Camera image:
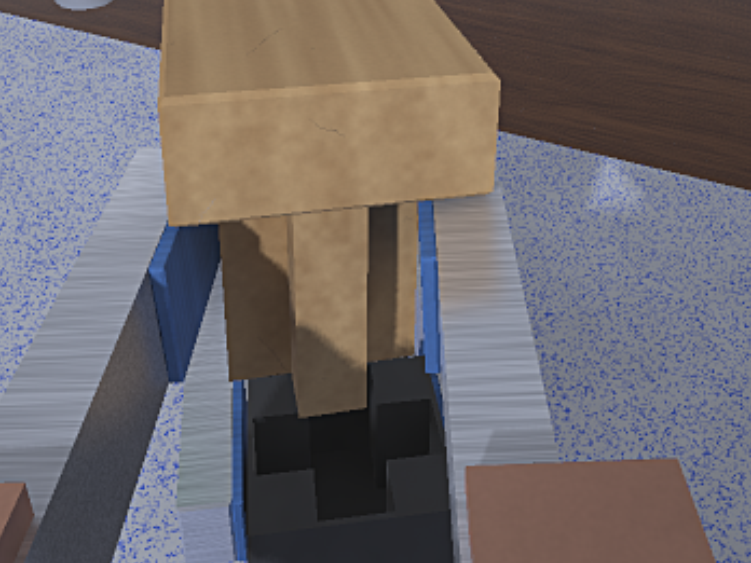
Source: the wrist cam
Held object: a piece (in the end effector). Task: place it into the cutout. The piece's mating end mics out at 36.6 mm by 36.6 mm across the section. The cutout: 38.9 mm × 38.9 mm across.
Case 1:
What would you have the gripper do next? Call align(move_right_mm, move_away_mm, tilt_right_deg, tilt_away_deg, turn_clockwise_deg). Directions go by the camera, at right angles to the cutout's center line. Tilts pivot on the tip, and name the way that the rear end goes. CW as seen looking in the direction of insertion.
align(5.2, -3.3, 0, -2, 4)

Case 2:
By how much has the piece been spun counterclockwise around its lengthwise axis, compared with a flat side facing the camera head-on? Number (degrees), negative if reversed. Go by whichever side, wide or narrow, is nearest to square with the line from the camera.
7

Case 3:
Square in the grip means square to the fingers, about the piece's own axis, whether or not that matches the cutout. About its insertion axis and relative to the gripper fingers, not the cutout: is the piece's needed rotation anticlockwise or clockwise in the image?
clockwise

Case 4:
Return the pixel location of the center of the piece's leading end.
(319, 351)

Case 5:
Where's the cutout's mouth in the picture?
(346, 435)

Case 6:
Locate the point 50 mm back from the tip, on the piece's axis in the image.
(314, 131)

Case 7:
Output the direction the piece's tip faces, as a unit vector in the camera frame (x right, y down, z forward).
[-0.02, 0.93, 0.38]

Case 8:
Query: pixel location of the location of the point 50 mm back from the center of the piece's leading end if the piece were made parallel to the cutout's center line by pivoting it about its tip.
(312, 136)

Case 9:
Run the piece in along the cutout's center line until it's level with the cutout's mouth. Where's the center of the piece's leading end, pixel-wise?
(321, 424)
